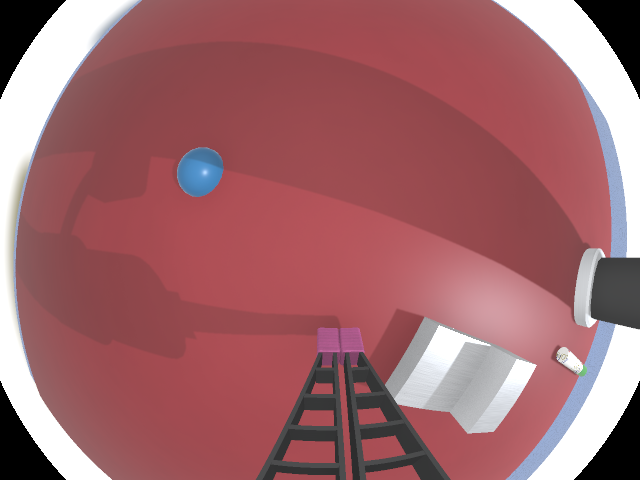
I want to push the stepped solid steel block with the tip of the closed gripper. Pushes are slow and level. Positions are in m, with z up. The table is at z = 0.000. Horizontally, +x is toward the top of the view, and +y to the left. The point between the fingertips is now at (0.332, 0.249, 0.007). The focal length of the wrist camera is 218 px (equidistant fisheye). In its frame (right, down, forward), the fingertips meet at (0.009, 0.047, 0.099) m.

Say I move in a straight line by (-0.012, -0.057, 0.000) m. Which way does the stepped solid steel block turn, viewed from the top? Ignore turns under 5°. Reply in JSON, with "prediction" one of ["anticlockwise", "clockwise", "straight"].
{"prediction": "clockwise"}

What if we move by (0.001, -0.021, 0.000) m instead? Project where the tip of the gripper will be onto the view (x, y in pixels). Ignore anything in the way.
(380, 330)

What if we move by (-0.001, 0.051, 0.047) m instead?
(190, 378)

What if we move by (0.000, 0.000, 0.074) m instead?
(366, 462)
